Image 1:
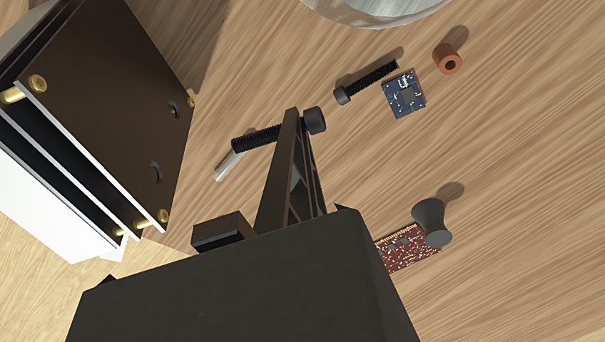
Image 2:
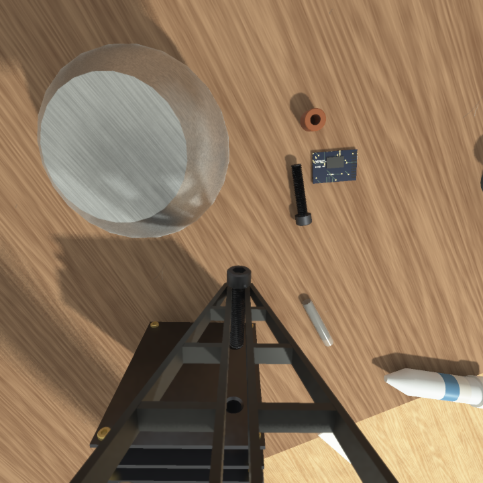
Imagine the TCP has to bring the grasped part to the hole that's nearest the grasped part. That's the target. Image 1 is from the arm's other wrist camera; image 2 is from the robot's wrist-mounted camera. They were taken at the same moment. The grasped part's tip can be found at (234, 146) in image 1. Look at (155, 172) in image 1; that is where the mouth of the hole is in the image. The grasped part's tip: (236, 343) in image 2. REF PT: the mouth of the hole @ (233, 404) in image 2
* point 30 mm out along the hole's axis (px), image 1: (207, 153)
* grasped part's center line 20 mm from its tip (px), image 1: (272, 134)
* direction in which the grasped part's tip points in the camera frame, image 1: [-0.93, 0.28, 0.23]
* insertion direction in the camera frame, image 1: [-0.92, 0.31, 0.22]
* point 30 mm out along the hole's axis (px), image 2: (233, 363)
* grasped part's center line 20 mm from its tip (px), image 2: (237, 313)
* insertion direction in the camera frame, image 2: [-0.02, 0.95, 0.32]
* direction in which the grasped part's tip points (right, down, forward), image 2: [-0.03, 0.94, 0.35]
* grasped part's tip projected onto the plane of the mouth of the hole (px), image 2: (235, 405)
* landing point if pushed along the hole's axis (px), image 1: (157, 174)
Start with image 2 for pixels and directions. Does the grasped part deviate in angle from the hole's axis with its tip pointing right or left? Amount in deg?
left, 1°
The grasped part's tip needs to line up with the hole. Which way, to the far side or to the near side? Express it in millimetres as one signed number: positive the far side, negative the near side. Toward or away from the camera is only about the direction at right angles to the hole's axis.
0.1
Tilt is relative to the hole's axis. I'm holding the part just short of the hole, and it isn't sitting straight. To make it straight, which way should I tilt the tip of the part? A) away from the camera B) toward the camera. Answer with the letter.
B
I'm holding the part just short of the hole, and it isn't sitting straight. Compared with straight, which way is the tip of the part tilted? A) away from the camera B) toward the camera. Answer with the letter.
A
